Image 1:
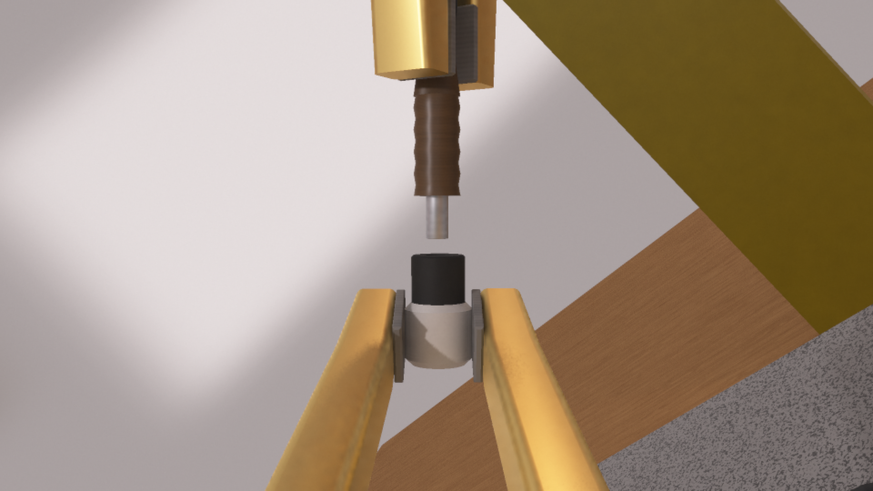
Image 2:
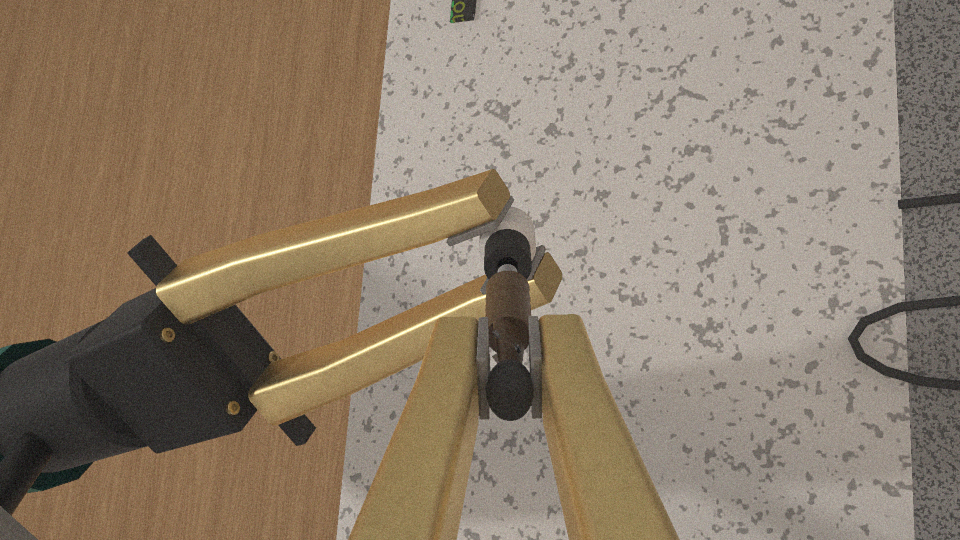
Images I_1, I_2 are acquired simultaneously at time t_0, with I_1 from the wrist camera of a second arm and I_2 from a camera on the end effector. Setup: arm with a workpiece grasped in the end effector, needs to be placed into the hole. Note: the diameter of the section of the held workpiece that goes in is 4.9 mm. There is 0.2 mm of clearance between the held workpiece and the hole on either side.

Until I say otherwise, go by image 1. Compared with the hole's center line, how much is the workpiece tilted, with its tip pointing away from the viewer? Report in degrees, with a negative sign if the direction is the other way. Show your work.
If it were straight, the workpiece would be seen about 88° from end-on
It's seen about 88° from end-on
Its rear end leans 88 - 88 = 0°
So: 0
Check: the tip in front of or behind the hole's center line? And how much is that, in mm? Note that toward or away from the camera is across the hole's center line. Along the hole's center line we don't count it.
0.0 mm
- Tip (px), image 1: (437, 238)
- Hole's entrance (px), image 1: (438, 254)
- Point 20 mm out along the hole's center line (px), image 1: (437, 163)
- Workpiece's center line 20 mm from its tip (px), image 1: (436, 146)
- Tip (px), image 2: (507, 272)
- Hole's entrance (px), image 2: (507, 267)
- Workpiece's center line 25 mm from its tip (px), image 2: (508, 322)
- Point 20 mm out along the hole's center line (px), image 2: (508, 305)
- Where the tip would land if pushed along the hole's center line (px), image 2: (507, 266)
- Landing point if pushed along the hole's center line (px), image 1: (437, 254)
